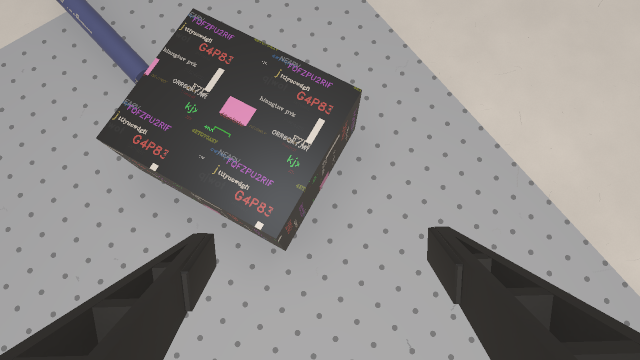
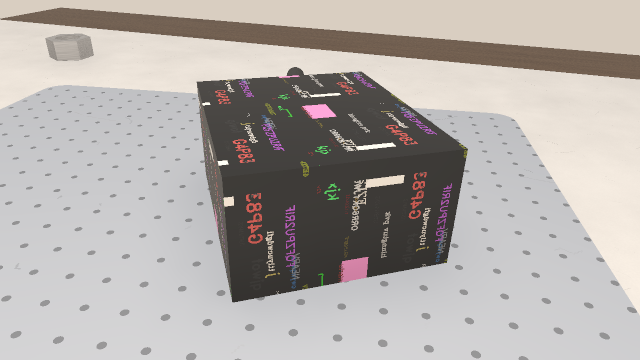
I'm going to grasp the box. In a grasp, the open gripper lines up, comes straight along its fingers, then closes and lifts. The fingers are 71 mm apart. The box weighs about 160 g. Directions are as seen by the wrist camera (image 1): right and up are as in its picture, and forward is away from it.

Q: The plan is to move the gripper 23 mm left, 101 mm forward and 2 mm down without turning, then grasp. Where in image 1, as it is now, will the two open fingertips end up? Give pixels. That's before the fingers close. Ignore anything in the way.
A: [219, 223] and [342, 219]

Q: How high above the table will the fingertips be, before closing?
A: 32 mm

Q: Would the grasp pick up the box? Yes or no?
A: No
